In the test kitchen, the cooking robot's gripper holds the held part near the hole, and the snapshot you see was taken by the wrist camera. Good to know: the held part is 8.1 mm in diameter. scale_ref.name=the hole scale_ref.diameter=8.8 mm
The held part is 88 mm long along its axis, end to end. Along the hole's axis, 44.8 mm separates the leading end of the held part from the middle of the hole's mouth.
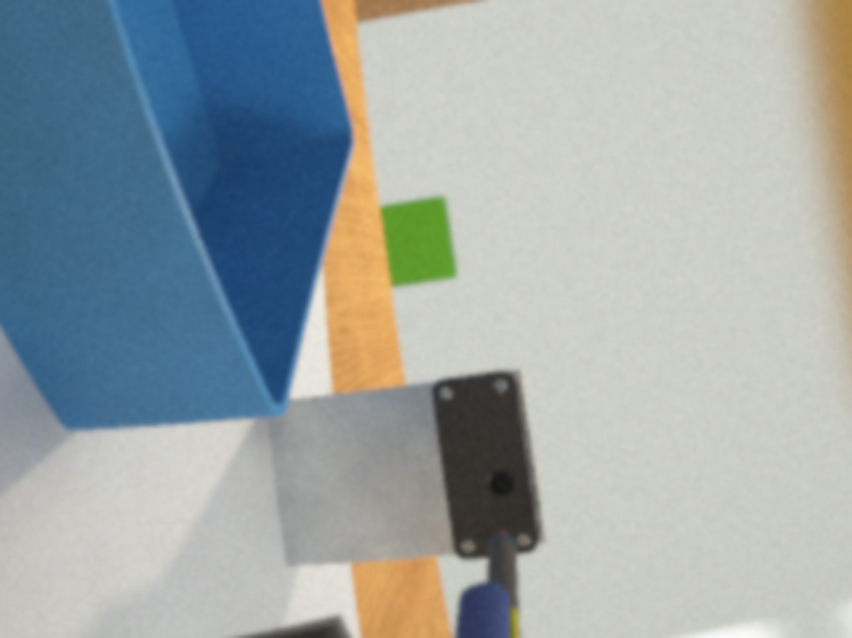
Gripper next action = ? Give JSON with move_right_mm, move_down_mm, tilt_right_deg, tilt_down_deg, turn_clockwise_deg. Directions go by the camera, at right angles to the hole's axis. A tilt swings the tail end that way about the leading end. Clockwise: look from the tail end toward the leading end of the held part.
{"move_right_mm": -3.6, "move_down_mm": -10.8, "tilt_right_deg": -4, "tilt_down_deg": -16, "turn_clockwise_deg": 0}

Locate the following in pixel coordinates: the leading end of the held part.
[502, 530]

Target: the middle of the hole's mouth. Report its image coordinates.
[501, 483]

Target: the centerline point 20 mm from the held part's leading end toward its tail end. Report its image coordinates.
[502, 560]

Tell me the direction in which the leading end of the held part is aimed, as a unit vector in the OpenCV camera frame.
[0.00, 0.00, 1.00]

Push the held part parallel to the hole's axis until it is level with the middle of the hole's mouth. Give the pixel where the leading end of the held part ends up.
[511, 513]

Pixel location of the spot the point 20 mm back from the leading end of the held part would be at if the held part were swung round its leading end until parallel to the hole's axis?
[496, 541]
